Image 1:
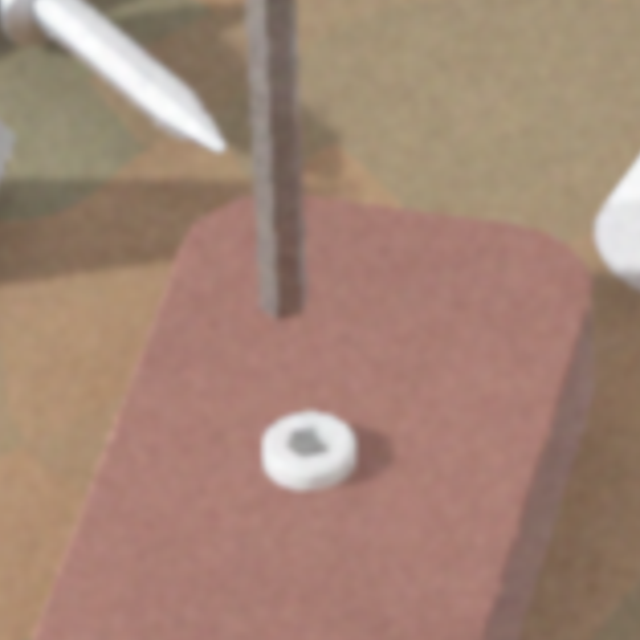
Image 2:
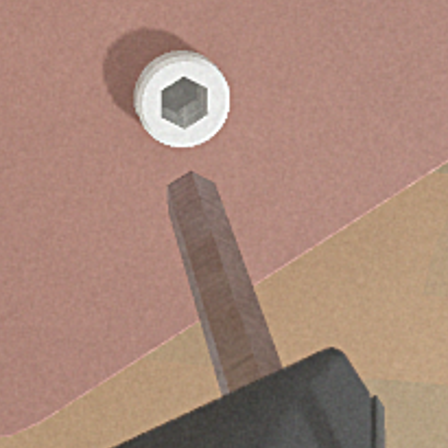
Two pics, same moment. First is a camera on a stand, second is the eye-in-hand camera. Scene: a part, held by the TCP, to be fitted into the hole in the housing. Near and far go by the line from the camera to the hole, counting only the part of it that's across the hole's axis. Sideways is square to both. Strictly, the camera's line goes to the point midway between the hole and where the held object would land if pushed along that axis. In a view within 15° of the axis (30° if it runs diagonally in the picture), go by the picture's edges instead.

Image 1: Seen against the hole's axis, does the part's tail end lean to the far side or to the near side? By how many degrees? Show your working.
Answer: If it were straight, the part would be seen about 49° from end-on
It's seen about 52° from end-on
Its tail end leans 52 - 49 = 3° to the far side, so its tip points to the near side
Final answer: far side, 3°
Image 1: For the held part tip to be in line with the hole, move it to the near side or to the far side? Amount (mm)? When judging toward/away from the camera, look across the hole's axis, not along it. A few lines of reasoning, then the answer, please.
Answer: Image 1: tip at x=283, y=306, hole at x=309, y=441
Image 2: tip at x=191, y=195, hole at x=184, y=102
Let g be the gap along the axis, d the offset away from image 1's camera, and s the offset to the right in image 1
s ≈ -1.5 mm
In image 1 it looks 11.7 mm out along the axis: 0.74 g + 0.68 d = 11.7
In image 2 it looks -3.2 mm across the axis (right is positive): -0.95 d - 0.31 s = -3.2
Solving: g = 12.3 mm, d = 3.9 mm
Final answer: near side, 3.9 mm
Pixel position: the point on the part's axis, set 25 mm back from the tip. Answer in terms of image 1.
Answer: x=274, y=67
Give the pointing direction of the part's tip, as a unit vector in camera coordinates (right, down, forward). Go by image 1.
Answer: [-0.01, 0.66, 0.75]
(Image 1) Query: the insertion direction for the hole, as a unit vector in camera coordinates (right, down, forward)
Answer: [0.00, 0.61, 0.79]
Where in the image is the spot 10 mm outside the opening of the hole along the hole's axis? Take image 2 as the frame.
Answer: x=204, y=138
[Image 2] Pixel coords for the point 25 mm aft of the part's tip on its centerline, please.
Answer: x=235, y=331
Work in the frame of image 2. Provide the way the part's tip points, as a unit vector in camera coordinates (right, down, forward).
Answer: [-0.05, -0.19, 0.98]
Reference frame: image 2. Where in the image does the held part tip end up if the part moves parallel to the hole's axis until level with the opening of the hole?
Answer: x=166, y=148
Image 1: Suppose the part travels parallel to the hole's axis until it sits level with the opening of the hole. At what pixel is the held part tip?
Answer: x=289, y=412
